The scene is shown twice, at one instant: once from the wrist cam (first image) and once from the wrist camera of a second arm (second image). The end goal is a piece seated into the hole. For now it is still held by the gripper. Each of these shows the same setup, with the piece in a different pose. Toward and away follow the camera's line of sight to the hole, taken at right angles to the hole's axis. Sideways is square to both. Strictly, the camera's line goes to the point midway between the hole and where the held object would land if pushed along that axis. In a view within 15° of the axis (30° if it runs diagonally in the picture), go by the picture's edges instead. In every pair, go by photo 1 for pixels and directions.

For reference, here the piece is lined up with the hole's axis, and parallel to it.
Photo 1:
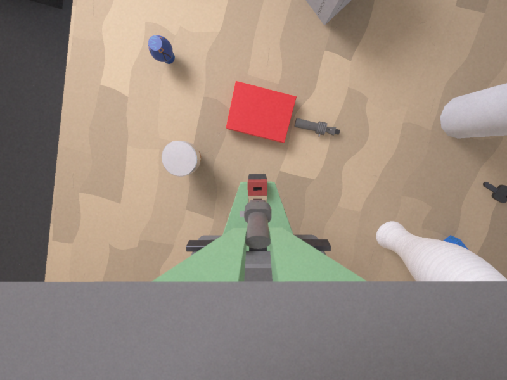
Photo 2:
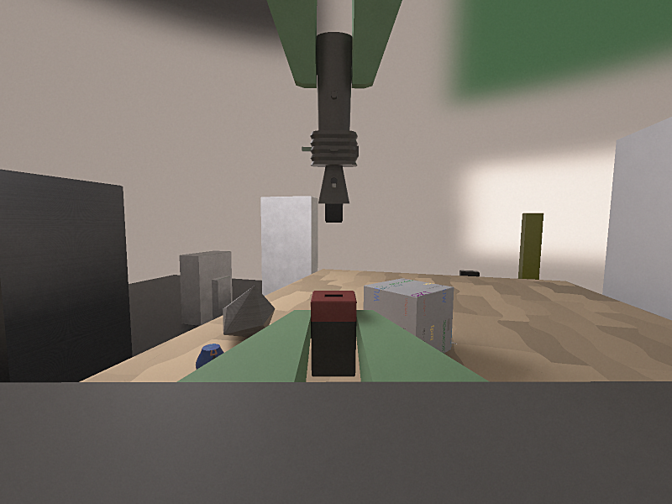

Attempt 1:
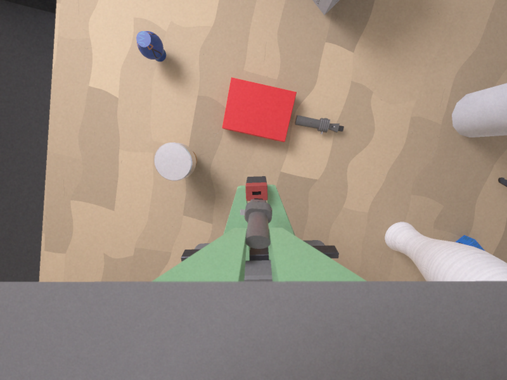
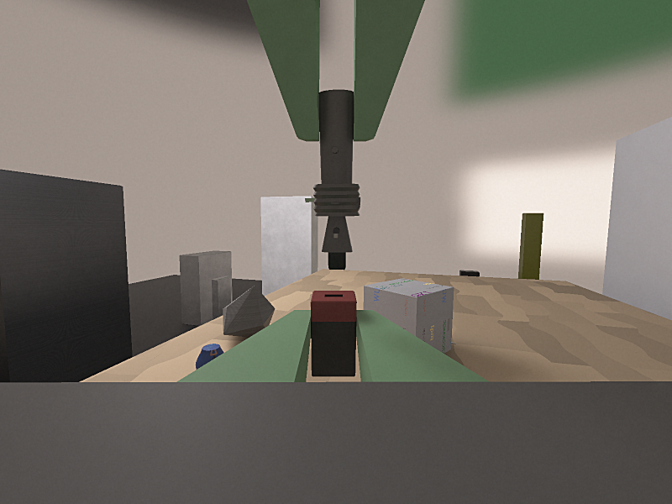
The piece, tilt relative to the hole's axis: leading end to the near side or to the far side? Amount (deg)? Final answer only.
0 degrees

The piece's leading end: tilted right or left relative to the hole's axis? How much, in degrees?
Right, 1 degree

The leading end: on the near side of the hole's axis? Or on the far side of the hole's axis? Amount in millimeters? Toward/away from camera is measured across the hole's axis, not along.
Far side, 1 mm
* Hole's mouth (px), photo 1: (256, 193)

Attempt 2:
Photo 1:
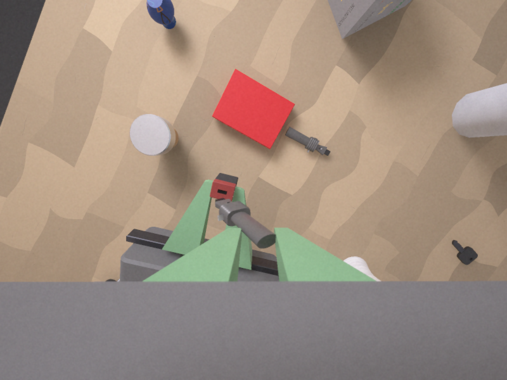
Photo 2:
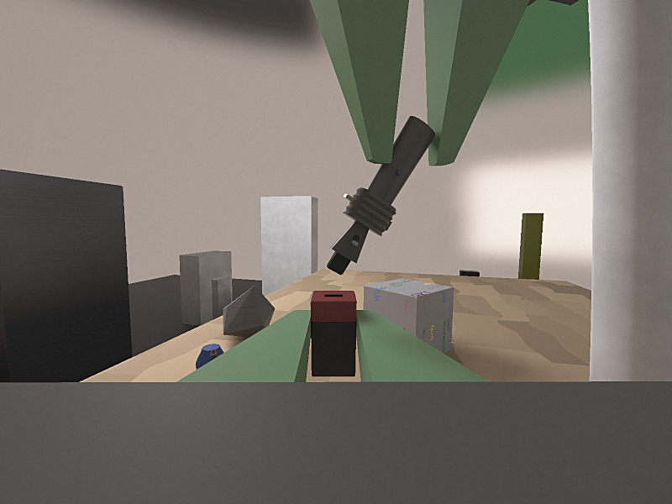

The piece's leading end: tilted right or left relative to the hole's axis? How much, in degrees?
Left, 29 degrees

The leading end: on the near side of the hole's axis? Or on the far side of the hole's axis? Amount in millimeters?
Far side, 2 mm
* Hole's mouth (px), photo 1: (222, 191)
